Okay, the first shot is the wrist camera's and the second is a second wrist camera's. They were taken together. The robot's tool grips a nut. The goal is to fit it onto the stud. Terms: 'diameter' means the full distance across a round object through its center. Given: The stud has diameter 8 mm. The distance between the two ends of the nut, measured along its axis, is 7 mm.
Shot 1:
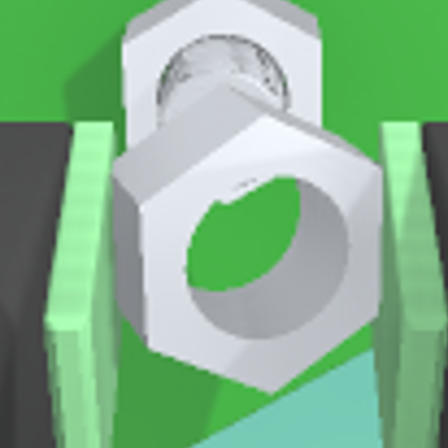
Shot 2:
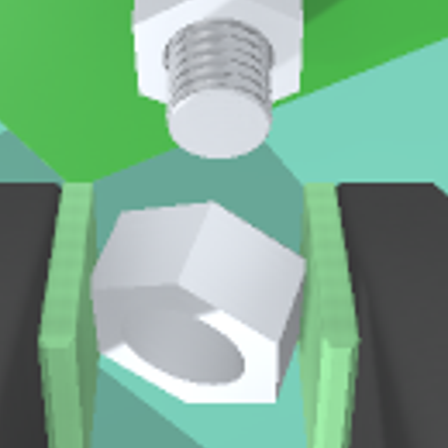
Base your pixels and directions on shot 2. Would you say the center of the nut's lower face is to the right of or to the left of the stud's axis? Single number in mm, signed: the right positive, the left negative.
-0.4
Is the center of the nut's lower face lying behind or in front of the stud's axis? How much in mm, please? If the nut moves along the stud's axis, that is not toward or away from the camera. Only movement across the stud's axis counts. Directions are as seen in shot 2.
In front, 0.5 mm
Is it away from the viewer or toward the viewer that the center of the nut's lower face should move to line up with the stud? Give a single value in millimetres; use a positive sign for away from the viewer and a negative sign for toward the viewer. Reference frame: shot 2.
0.5
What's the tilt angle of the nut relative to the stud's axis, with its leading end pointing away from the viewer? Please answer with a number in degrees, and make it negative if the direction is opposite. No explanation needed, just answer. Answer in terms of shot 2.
-1.2
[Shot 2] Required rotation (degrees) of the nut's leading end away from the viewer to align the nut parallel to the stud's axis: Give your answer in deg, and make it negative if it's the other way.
1.2
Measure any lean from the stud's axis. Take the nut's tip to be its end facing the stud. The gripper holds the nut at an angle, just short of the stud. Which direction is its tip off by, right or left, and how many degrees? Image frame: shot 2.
Right, 19.3 degrees
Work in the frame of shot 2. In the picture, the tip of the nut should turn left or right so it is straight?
left
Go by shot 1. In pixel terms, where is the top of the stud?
[221, 131]
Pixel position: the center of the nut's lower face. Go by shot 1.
[225, 215]
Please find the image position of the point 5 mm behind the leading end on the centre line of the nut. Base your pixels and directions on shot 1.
[256, 246]
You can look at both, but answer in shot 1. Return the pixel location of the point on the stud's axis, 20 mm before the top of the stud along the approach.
[215, 256]
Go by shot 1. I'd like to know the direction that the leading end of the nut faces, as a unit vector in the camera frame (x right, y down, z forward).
[-0.33, -0.29, 0.90]
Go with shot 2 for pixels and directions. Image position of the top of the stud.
[219, 126]
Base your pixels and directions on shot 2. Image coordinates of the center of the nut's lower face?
[215, 265]
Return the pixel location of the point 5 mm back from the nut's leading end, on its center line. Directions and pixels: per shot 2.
[191, 325]
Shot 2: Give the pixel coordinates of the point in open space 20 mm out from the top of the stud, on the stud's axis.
[222, 358]
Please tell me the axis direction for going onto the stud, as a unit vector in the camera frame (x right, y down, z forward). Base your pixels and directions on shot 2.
[0.00, -0.80, 0.60]
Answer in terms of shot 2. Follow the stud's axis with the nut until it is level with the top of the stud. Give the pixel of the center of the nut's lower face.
[214, 122]
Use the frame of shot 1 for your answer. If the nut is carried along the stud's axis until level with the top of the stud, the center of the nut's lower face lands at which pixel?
[227, 139]
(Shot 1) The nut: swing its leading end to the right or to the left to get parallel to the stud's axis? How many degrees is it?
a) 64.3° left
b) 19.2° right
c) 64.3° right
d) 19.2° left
b
